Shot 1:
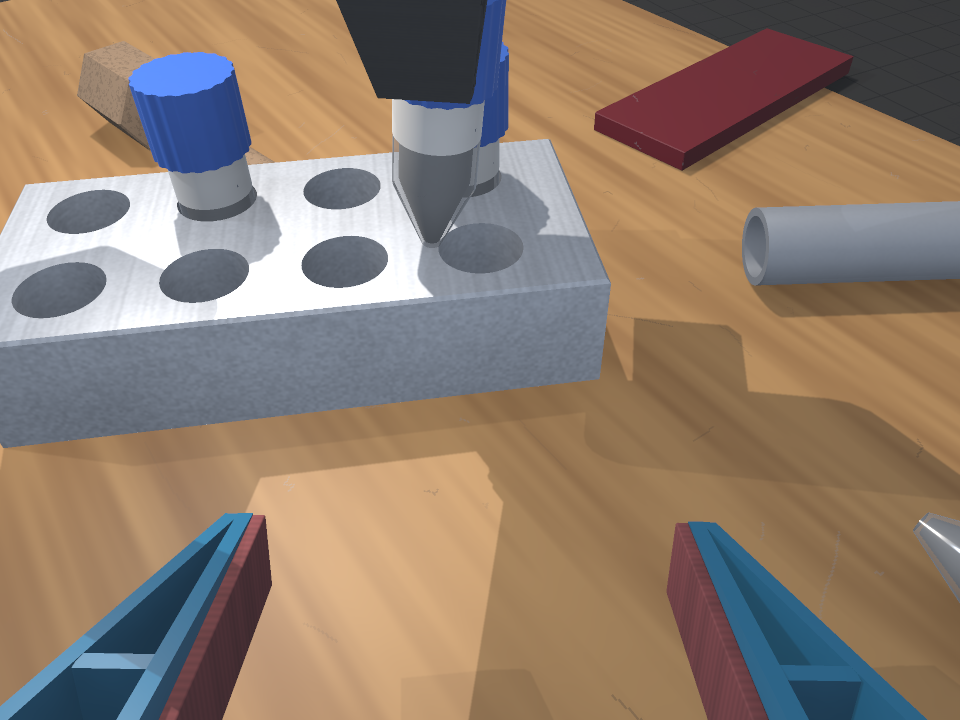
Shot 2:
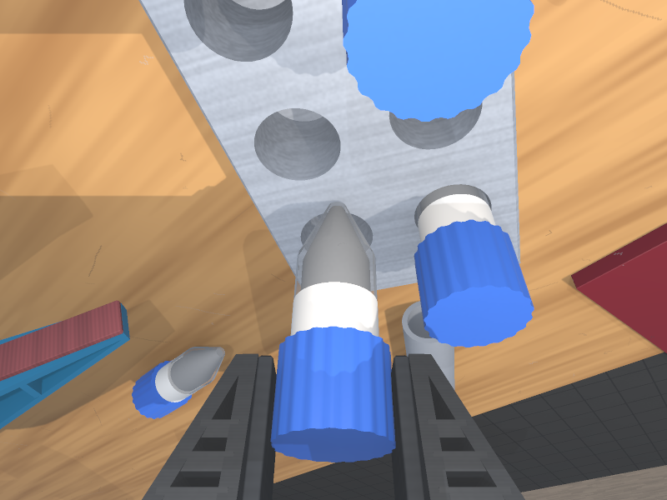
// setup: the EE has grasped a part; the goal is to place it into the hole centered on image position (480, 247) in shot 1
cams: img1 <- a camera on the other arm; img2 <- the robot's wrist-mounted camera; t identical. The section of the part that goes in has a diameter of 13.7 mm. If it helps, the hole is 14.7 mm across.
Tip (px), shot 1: [431, 241]
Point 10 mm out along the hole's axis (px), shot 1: [479, 197]
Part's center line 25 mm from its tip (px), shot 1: [437, 109]
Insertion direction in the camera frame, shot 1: [0.02, 0.72, 0.69]
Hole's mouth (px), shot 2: [336, 238]
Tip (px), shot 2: [337, 207]
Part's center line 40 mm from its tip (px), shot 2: [333, 420]
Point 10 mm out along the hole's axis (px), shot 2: [337, 276]
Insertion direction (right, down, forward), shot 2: [0.00, -0.74, 0.68]
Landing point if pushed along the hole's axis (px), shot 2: [337, 206]
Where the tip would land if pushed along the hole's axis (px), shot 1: [431, 243]

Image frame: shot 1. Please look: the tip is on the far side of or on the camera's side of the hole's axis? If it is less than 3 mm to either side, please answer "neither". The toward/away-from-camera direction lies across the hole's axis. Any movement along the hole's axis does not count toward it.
neither

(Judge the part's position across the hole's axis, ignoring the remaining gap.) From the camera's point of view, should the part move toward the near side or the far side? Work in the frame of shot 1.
Toward the near side.

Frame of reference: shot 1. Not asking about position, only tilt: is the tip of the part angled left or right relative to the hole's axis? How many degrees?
Left, 5.6 degrees

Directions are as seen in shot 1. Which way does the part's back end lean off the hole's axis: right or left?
Right

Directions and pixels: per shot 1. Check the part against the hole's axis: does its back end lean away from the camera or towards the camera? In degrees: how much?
Towards, 2.2 degrees

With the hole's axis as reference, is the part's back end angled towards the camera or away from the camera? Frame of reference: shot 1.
Towards

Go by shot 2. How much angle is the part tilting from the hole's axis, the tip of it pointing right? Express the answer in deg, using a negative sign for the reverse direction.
1.1

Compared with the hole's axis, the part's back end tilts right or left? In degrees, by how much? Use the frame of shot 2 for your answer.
Left, 1.1 degrees
